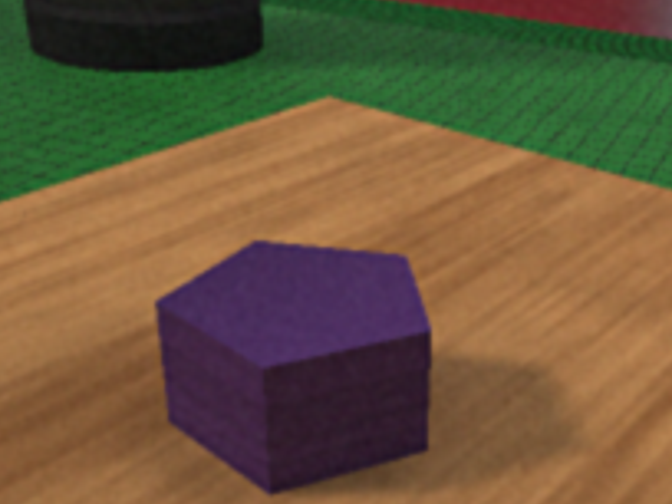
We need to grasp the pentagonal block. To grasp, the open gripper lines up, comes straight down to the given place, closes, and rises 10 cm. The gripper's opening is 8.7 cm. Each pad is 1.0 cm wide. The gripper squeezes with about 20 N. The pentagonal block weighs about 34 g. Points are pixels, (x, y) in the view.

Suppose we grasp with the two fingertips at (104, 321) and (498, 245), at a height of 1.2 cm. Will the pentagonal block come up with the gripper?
No.
